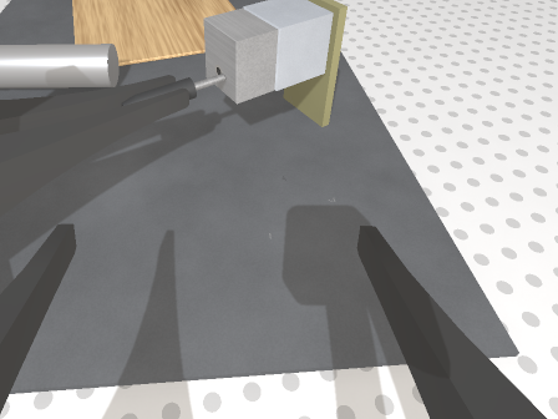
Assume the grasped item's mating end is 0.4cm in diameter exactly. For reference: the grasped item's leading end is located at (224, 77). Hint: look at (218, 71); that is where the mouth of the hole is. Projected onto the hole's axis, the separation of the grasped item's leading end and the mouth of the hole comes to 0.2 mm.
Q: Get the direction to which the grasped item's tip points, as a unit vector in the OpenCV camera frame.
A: [0.88, -0.32, 0.35]
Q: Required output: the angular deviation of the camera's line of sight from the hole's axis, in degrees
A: 64 degrees
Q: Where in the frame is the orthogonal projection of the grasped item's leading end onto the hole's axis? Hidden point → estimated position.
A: (218, 71)
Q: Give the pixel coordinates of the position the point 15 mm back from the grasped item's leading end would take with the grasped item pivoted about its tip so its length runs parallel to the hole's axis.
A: (198, 85)
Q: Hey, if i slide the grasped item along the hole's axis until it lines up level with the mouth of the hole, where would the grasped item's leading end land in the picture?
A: (225, 76)
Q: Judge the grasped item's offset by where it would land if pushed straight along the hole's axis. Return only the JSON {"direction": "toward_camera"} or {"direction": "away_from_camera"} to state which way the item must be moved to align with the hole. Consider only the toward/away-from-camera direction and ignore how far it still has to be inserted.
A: {"direction": "away_from_camera"}
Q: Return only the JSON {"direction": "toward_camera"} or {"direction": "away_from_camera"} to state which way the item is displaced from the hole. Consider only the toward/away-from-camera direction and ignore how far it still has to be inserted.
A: {"direction": "toward_camera"}
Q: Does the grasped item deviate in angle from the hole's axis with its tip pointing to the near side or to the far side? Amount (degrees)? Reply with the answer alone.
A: near side, 4 degrees
